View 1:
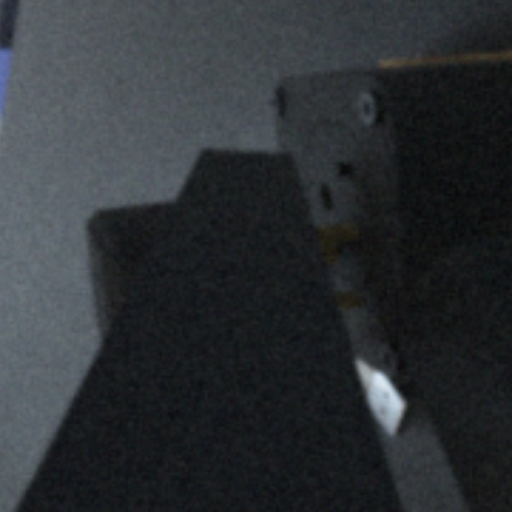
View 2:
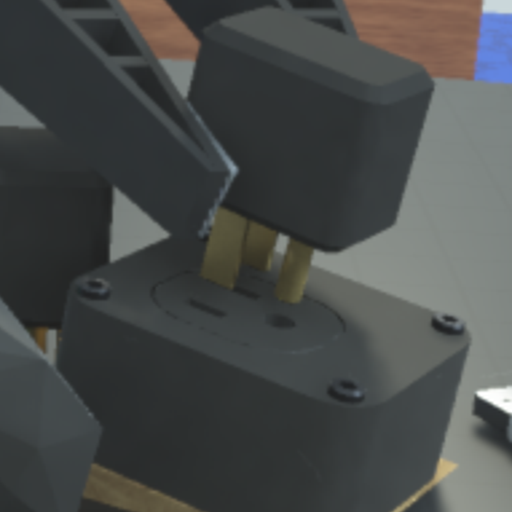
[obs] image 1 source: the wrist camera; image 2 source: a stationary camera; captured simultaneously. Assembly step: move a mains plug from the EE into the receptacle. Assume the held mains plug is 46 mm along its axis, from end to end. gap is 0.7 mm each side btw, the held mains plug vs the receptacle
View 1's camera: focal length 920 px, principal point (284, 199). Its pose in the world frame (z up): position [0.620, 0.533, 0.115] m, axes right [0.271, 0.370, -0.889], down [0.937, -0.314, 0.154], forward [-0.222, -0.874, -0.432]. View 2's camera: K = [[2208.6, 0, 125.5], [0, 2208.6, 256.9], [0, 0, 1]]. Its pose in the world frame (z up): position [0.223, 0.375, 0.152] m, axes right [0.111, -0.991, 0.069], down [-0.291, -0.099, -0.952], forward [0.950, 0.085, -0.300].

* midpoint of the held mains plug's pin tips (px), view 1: (347, 258)
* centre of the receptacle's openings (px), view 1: (337, 201)
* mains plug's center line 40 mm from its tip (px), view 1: (131, 289)
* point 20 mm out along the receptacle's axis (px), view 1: (235, 217)
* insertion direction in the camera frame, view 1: [0.94, -0.14, 0.31]
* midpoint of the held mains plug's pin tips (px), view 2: (258, 285)
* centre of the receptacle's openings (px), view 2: (248, 309)
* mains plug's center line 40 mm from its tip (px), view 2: (314, 76)
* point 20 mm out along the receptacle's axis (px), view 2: (272, 202)
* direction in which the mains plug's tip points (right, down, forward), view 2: [-0.21, 0.90, 0.39]
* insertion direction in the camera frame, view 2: [-0.18, 0.92, 0.36]
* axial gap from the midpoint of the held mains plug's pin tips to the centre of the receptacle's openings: 0.5 mm
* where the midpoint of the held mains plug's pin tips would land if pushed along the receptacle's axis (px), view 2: (258, 288)
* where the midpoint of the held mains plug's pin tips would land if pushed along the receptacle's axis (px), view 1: (349, 257)
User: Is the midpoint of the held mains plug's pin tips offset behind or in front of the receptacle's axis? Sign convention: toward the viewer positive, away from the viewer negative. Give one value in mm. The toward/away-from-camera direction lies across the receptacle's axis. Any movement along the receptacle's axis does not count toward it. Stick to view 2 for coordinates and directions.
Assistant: -10.8
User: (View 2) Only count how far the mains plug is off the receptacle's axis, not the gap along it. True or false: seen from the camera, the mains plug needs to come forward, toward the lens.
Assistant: True
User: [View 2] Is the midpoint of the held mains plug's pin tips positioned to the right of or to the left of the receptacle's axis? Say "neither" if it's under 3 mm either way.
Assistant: neither
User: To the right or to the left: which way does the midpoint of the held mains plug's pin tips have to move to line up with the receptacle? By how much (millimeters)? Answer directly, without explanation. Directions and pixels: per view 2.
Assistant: left, 0.8 mm
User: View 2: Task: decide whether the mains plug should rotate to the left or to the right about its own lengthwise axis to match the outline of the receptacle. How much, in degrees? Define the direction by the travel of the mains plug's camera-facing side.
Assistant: right, 2 degrees
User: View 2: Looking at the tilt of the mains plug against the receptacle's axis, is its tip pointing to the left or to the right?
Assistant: left
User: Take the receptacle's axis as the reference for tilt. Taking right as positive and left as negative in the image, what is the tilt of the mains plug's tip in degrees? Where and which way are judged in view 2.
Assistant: -2°
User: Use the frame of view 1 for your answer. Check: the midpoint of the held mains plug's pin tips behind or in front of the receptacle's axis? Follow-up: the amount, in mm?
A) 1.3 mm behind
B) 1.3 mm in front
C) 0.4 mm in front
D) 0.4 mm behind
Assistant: B
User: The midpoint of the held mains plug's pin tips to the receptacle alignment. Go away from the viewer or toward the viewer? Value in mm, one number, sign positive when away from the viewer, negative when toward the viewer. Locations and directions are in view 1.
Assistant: 1.3
